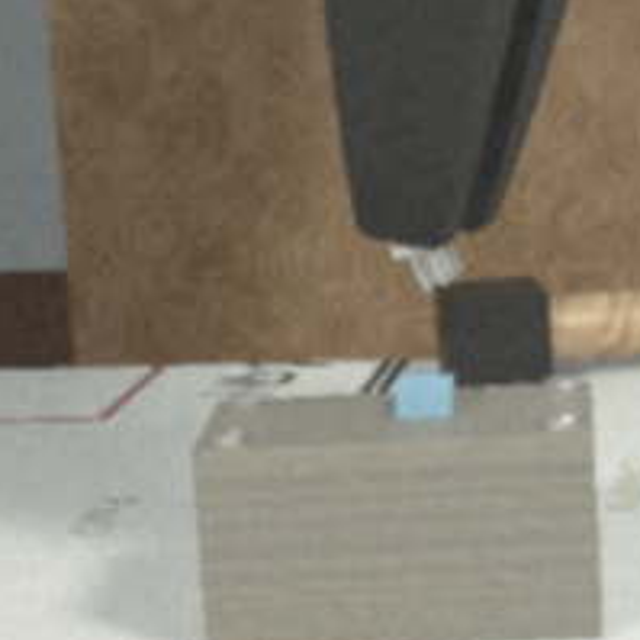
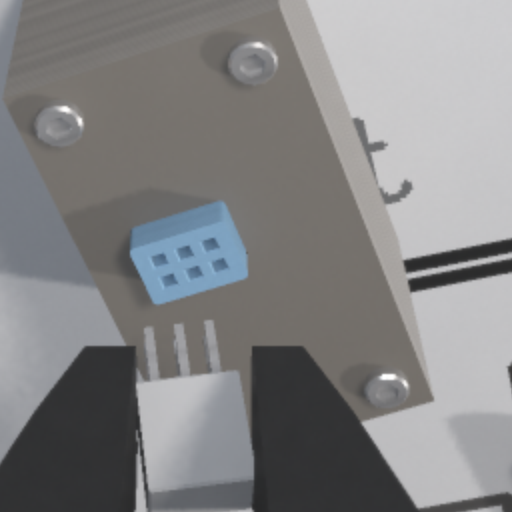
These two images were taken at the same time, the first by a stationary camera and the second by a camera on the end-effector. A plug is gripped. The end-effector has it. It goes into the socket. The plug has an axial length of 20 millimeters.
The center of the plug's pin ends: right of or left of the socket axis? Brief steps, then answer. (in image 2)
Leading end at [178, 333], socket at [189, 263]
Gap along the axis ≈ 18.2 mm
Pushed straight in, it lands at [178, 235]
Its miss has a component of 10.8 px left
Scale that way ≈ 7.77 px/mm
Offset = 10.8 / 7.77 = 1.4 mm
Final answer: Left
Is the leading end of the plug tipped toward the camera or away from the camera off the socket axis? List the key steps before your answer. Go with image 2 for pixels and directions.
If it were straight, the plug would be seen about 41° from end-on
It's seen about 62° from end-on
Its rear end leans 62 - 41 = 21° away from the camera, so its leading end points toward the camera
Final answer: Toward
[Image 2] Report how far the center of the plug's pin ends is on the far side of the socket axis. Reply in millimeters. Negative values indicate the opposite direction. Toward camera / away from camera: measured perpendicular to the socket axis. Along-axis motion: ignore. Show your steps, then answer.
Image 2: leading end at [178, 333], socket at [189, 263]
Image 1: leading end at [445, 280], socket at [424, 383]
Let g be the gap along the axis, d the offset away from image 2's camera, and s the offset to the right in image 2
s ≈ -1.4 mm
In image 2 it looks 7.8 mm out along the axis: 0.63 g + 0.78 d = 7.8
In image 1 it looks 17.6 mm out along the axis: 0.97 g + 0.09 d - 0.21 s = 17.6
Solving: g = 18.3 mm, d = -4.8 mm
Final answer: -4.8
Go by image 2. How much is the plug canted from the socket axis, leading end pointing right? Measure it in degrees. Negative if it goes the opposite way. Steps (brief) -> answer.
Leading end at [178, 333]
10 mm back along its center line: [189, 415]
If it were straight, that would be at [178, 396]
The difference has a component of 11.5 px right
At about 9.04 px/mm, that's 11.5 / 9.04 = 1.3 mm
Its rear end leans asin(1.3 / 10) = 7° that way, so its leading end points left
Final answer: -7
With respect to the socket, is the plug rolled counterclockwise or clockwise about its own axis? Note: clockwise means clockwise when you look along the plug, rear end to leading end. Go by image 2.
Clockwise
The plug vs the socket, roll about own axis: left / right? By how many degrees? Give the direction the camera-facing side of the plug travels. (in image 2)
Right, 20°
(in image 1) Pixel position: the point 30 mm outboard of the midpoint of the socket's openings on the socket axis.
[413, 214]
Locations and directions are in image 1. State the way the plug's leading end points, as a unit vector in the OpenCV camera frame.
[0.41, 0.90, 0.15]
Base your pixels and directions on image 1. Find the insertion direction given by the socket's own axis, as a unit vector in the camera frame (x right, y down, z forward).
[0.05, 0.99, 0.16]
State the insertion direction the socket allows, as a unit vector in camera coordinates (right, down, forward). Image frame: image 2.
[-0.01, -0.41, 0.91]
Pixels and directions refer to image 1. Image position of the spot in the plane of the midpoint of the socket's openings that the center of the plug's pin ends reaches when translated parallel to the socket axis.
[451, 382]
